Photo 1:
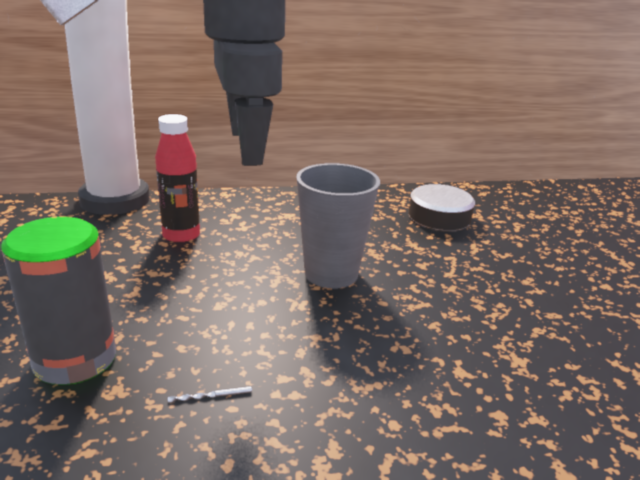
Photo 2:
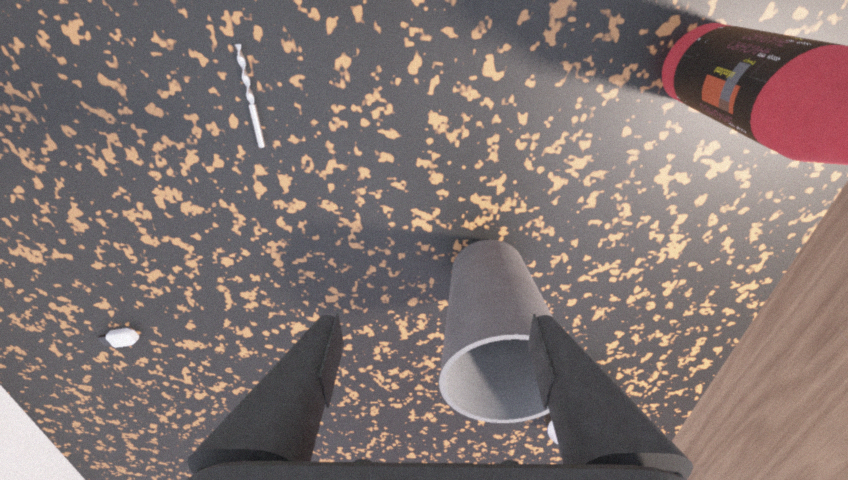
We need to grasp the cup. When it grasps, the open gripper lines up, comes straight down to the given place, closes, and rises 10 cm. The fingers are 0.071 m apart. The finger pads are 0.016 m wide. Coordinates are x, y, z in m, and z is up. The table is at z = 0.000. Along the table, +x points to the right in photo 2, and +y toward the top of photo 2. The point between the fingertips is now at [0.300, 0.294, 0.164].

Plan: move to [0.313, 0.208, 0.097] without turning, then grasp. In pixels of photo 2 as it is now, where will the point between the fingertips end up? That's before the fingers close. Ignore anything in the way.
[454, 346]

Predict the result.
It's held firmly, and lifts cleanly.

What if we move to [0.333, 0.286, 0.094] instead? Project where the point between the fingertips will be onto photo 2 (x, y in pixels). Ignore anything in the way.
[496, 244]

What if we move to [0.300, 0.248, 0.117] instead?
[433, 324]

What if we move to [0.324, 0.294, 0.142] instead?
[491, 291]

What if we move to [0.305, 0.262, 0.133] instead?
[444, 328]

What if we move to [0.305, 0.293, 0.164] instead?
[449, 330]

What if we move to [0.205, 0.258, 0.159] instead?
[219, 374]

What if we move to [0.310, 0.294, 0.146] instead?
[460, 298]

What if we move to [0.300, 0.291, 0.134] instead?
[436, 284]
